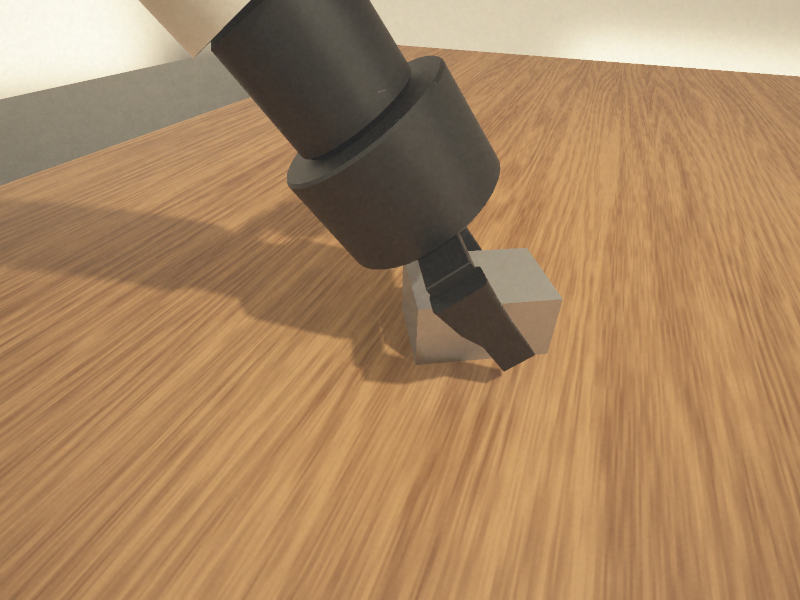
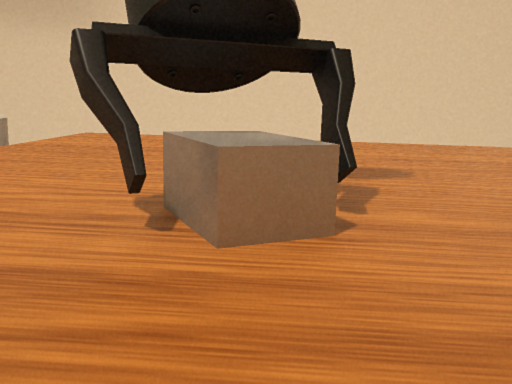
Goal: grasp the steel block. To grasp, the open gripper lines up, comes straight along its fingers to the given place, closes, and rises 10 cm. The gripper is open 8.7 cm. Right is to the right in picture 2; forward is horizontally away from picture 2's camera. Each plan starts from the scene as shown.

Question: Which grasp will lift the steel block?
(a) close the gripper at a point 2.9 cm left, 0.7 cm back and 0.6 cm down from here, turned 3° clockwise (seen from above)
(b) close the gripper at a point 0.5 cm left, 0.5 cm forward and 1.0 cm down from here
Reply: (b)

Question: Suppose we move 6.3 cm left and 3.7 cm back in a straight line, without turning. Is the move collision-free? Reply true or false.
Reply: false

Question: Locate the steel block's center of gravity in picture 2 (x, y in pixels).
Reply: (241, 179)

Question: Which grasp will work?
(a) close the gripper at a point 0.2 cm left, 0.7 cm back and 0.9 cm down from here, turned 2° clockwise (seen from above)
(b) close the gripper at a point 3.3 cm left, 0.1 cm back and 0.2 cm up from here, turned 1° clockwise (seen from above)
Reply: (a)

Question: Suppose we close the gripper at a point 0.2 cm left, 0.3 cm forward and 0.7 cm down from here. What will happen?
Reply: It's held firmly, and lifts cleanly.

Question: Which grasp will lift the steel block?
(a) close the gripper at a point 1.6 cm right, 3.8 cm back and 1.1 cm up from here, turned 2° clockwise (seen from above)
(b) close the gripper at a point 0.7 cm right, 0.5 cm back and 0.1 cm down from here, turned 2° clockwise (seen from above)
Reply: (b)
